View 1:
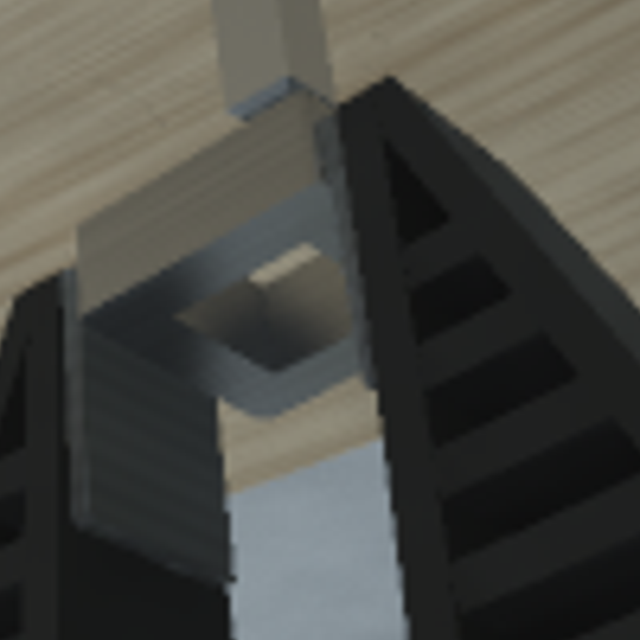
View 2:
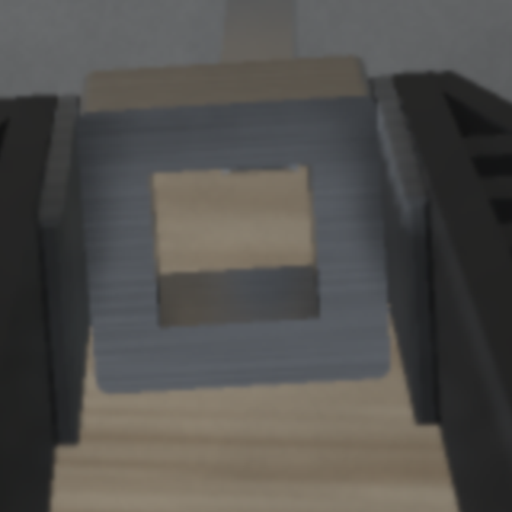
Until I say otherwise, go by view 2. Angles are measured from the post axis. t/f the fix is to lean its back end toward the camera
false

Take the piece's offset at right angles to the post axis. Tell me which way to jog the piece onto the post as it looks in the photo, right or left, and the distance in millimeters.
Right, 2 millimeters

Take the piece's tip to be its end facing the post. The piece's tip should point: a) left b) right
b

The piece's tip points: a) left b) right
a
